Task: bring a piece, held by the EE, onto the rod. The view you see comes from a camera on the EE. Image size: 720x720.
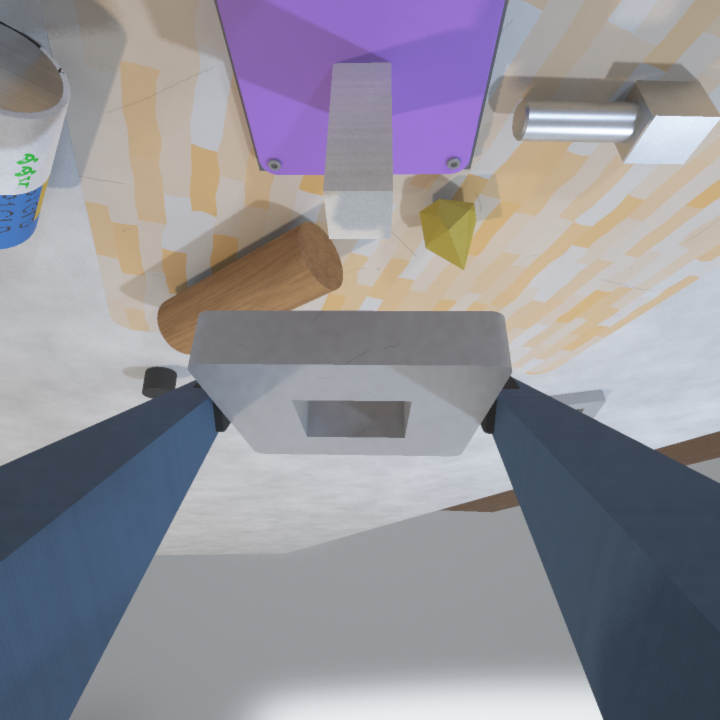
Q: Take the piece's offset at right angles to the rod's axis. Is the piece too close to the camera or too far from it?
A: Too close
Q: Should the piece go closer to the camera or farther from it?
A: Farther
